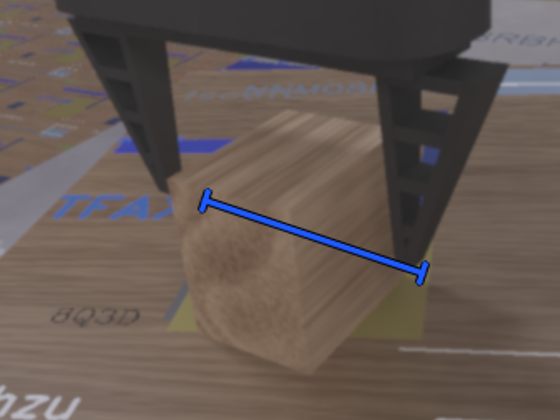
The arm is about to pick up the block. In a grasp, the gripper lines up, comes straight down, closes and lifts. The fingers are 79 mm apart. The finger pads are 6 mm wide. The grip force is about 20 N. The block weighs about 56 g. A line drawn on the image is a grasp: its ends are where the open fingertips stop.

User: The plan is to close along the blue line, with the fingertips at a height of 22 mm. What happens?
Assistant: It's held firmly, and lifts cleanly.
